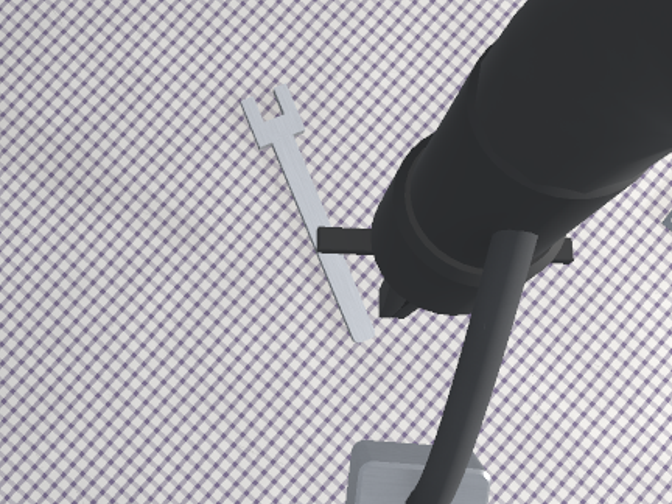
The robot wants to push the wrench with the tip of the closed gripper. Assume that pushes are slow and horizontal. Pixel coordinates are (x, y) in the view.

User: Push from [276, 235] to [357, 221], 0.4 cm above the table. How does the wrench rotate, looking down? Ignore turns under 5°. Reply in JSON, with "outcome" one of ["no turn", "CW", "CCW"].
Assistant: {"outcome": "CCW"}
